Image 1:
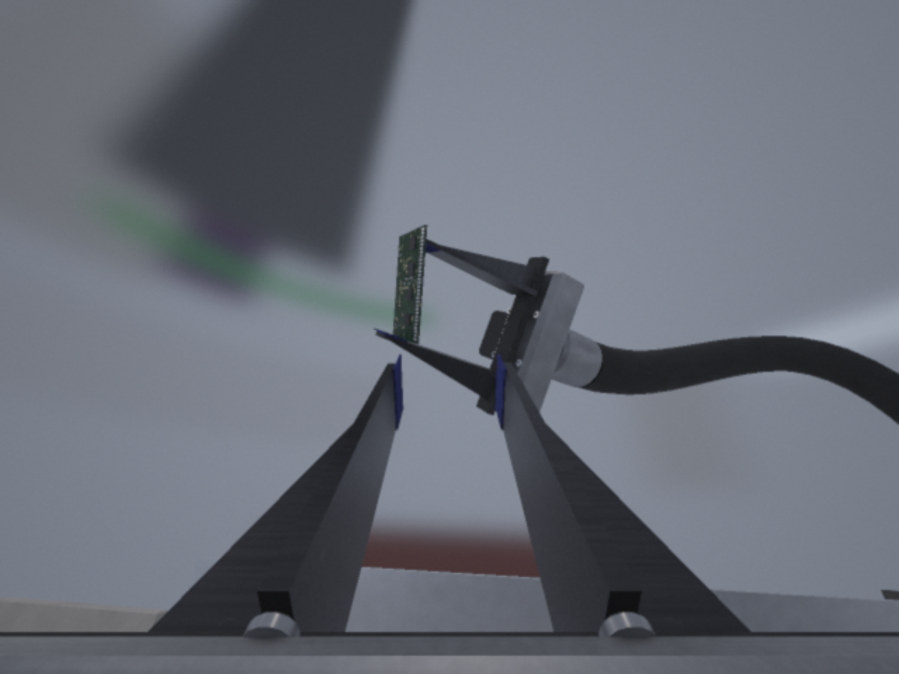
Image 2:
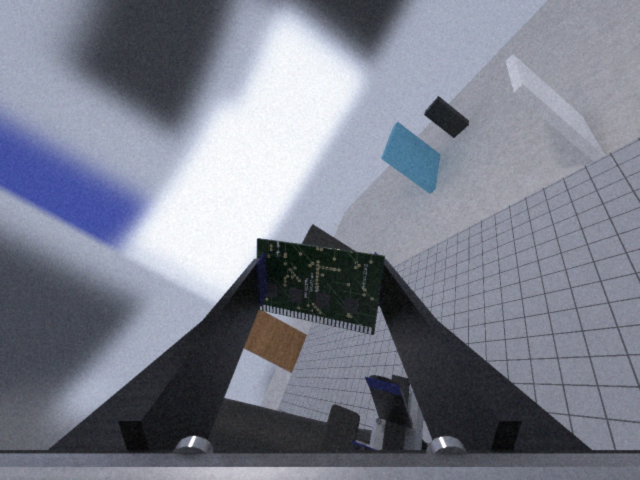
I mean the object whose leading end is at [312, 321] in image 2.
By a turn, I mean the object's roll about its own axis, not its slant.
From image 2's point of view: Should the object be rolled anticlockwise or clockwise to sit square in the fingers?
anticlockwise
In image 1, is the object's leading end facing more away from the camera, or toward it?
toward
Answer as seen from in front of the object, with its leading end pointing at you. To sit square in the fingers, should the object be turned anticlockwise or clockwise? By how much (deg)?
clockwise, 16 deg
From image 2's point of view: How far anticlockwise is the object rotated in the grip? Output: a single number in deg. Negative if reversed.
-16
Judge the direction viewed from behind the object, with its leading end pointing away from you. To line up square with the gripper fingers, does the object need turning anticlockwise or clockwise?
anticlockwise
